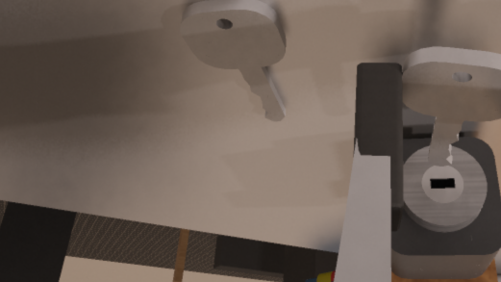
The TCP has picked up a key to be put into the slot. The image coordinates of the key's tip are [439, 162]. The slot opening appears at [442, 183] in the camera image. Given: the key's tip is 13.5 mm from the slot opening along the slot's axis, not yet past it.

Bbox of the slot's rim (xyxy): [429, 178, 455, 188]
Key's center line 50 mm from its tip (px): [461, 75]
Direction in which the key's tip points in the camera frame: [0.12, 0.46, 0.88]
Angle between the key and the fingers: 88°
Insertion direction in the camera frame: [0.15, 0.49, 0.86]
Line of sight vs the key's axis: 22°
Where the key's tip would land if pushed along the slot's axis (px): [436, 178]
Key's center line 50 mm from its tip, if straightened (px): [454, 70]
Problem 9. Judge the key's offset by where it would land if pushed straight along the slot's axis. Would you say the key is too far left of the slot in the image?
Yes
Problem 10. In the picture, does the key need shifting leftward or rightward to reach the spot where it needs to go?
It needs shifting rightward.
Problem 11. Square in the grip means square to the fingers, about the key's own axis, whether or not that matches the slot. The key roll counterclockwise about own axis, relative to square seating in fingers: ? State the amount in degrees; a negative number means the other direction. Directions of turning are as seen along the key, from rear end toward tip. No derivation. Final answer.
-8
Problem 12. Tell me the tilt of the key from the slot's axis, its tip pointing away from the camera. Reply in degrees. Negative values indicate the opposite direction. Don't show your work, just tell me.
1
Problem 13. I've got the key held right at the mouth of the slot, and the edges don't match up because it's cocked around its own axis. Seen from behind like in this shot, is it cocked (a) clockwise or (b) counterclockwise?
a
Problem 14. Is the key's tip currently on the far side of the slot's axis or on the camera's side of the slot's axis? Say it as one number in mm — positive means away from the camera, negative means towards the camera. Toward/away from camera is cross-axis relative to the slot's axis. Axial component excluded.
1.1
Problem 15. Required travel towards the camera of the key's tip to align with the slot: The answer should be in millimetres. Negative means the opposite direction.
1.1
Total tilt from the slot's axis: 2°
